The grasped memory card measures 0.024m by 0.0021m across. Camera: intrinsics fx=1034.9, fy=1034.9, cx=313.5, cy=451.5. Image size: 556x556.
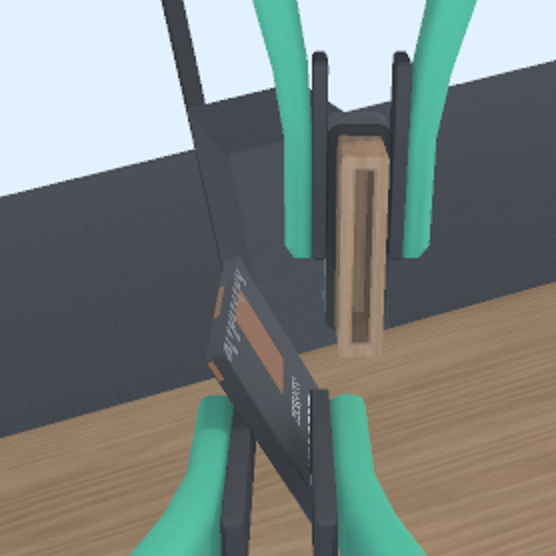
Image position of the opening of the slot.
(362, 261)

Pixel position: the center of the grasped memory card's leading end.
(278, 335)

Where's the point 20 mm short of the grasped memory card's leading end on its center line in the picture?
(275, 401)

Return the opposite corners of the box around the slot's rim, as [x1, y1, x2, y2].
[351, 172, 374, 344]

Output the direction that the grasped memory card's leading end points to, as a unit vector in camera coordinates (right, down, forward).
[-0.02, -0.47, 0.88]

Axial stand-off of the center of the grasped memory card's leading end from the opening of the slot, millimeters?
9.7 mm

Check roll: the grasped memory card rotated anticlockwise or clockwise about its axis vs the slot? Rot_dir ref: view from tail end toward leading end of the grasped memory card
Anticlockwise

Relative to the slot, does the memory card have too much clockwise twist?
No.

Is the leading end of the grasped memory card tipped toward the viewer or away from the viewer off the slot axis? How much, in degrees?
0°

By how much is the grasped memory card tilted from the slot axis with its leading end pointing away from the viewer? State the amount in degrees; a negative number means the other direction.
0

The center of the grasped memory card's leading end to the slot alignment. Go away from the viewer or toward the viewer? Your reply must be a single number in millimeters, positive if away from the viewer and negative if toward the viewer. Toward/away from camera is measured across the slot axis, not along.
-6.1

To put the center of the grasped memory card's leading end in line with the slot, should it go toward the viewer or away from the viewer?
Toward

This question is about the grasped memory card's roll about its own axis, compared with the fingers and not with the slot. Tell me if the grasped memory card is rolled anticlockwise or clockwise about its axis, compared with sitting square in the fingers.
Anticlockwise

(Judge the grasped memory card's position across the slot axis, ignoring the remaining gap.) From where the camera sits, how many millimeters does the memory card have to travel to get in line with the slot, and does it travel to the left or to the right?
12.0 mm, to the right

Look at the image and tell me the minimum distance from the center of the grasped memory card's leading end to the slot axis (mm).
13.5
